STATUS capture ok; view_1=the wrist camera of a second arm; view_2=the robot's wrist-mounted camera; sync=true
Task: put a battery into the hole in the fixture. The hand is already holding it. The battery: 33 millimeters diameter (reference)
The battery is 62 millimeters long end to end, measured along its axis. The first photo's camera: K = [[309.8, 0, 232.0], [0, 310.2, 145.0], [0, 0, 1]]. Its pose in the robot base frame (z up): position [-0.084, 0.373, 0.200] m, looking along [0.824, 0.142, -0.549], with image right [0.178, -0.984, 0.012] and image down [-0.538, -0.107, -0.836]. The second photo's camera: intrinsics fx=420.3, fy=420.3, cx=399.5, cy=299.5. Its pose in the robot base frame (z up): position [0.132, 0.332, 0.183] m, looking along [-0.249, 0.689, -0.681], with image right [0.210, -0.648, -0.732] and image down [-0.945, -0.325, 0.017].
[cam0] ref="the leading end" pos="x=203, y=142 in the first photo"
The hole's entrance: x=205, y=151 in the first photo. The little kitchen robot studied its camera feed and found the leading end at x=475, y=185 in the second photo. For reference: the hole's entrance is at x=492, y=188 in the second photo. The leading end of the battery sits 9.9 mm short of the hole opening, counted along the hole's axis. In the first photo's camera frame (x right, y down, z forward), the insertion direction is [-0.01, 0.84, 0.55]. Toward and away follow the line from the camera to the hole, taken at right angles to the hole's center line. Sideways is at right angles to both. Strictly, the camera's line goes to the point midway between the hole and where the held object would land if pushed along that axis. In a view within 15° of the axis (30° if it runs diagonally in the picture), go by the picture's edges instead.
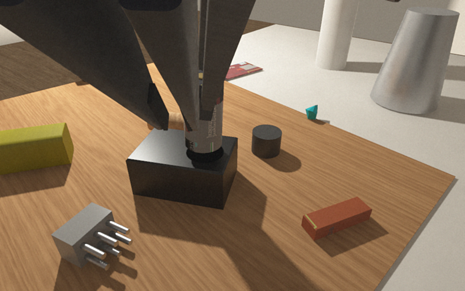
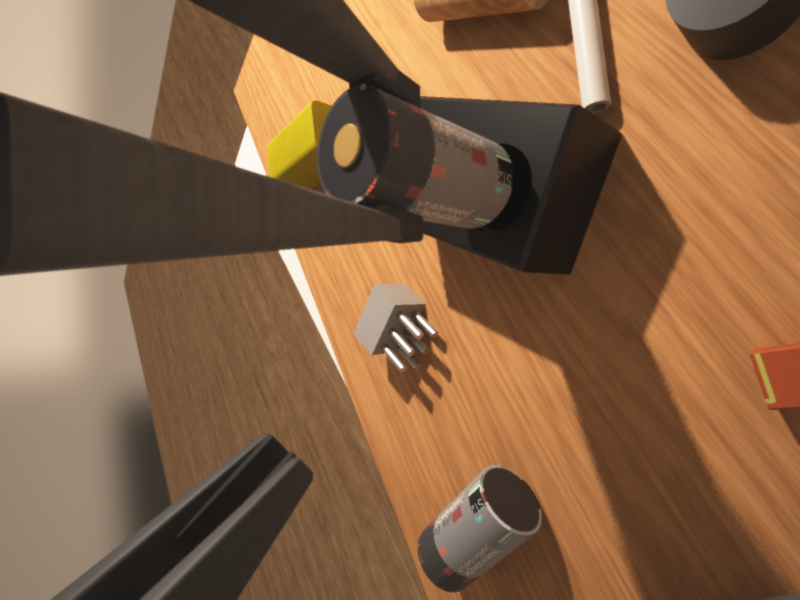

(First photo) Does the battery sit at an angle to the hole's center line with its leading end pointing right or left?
left
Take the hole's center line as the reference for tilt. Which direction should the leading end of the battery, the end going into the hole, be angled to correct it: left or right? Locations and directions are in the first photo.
right
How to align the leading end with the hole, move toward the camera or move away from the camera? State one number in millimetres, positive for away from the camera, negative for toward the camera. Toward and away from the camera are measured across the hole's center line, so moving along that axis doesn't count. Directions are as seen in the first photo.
0.1
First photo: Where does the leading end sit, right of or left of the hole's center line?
left
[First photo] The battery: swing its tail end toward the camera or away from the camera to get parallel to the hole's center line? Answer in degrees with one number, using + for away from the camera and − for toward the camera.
0
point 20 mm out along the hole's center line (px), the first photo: x=204, y=132
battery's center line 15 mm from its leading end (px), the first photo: x=203, y=128
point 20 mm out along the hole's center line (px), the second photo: x=460, y=179
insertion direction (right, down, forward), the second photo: [0.73, -0.02, 0.68]
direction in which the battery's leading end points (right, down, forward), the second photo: [0.70, -0.02, 0.71]
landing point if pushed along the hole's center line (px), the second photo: x=490, y=189
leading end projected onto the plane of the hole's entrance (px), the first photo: x=203, y=152
